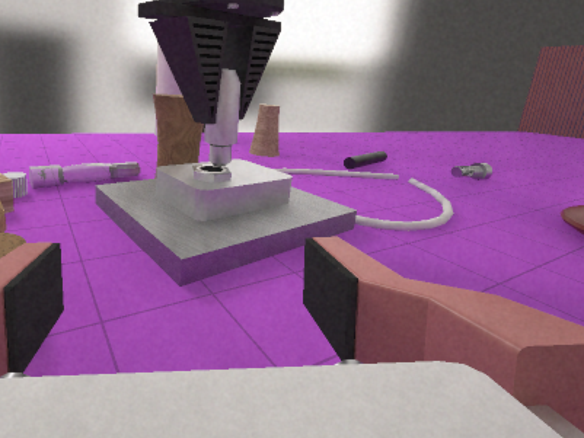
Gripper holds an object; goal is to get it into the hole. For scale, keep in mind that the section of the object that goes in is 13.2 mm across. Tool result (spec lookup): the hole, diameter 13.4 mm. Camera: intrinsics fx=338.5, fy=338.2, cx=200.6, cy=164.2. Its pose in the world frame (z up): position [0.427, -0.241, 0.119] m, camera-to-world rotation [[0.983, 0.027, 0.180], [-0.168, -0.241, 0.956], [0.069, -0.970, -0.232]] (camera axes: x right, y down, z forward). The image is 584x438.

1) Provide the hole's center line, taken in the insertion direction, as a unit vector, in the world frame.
[0.00, 0.00, -1.00]
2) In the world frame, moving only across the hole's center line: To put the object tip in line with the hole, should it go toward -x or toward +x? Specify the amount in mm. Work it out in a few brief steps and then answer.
Move to the right ≈ -4.6 mm, along [0.97, -0.23, 0.00]
Move further from the camera ≈ -12.3 mm, along [0.23, 0.97, 0.00]
x: -4.6 × 0.97 + -12.3 × 0.23 = -7.3 mm
Answer: 7.3 mm -x
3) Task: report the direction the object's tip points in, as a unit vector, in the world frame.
[0.06, 0.07, -1.00]
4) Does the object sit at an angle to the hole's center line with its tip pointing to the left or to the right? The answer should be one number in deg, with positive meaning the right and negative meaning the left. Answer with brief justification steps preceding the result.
Tip at x=220, y=163
50 mm back along its center line: x=223, y=78
If it were straight, that would be at x=227, y=78
The difference has a component of 3.7 px to the left
At about 1.79 px/mm, that's 3.7 / 1.79 = 2.1 mm
Its back end leans asin(2.1 / 50) = 2° that way, so its tip points to the right
Answer: +2
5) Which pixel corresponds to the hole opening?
x=211, y=168
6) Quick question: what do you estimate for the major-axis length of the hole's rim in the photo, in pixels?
24
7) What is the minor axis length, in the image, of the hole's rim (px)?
6
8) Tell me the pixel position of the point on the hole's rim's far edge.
x=211, y=166
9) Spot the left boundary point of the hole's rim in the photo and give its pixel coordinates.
x=199, y=168
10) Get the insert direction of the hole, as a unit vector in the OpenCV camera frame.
[-0.07, 0.97, 0.23]
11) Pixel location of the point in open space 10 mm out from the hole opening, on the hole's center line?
x=212, y=151
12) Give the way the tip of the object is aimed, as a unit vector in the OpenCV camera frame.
[-0.02, 0.95, 0.31]
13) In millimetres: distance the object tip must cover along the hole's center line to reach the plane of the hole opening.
0.6 mm
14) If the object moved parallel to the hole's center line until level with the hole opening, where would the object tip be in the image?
x=219, y=164
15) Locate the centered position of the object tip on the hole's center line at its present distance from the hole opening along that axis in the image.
x=211, y=167
